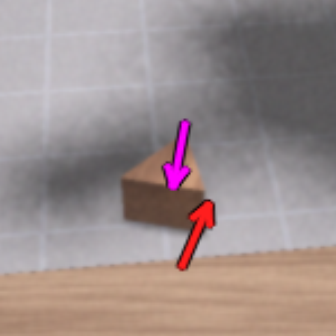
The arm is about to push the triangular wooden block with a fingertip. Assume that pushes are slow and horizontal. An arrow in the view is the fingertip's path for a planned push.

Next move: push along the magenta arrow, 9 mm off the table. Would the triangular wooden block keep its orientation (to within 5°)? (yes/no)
no
